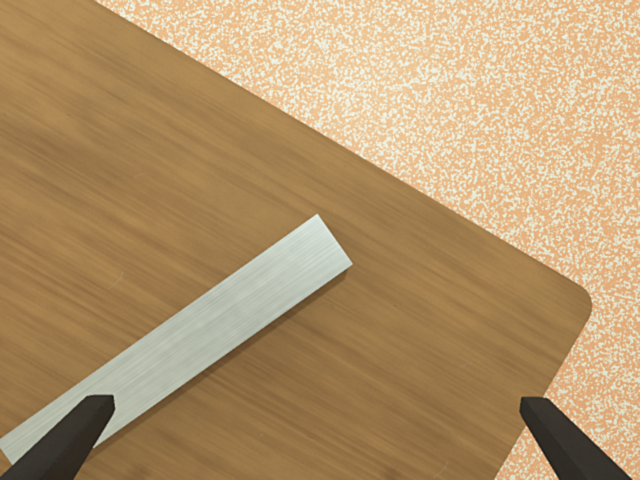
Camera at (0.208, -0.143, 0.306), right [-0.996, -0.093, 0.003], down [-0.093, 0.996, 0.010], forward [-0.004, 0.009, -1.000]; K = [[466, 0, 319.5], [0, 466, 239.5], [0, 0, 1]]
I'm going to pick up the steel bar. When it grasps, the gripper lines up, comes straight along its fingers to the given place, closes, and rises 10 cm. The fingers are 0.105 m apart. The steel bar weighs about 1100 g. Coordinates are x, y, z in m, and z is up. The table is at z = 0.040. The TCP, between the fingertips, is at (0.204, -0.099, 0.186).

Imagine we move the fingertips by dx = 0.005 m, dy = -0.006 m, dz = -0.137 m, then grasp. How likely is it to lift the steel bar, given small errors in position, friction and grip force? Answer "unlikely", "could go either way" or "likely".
unlikely
